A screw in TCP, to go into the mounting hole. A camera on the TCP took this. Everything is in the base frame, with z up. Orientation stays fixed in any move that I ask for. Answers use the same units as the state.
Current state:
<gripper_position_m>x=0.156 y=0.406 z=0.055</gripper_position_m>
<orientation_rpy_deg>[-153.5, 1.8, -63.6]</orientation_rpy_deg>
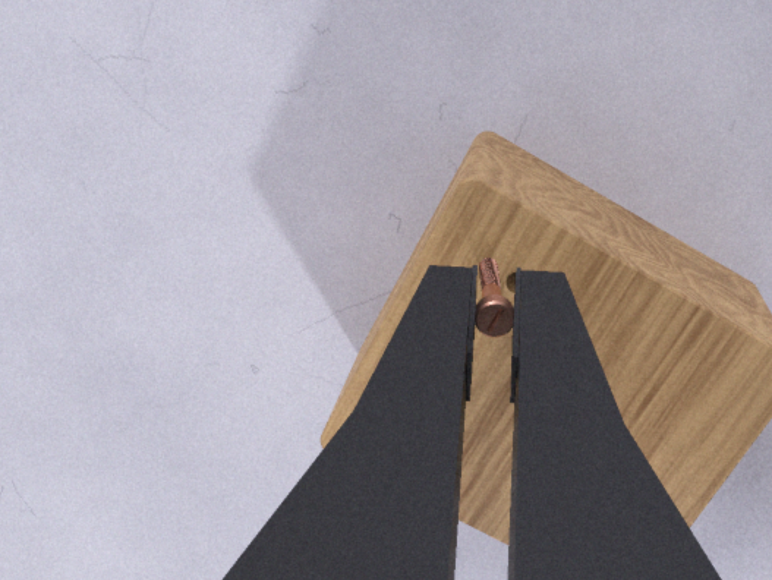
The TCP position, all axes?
x=0.156 y=0.406 z=0.055
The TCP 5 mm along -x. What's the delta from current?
x=-0.005 y=0.000 z=0.000
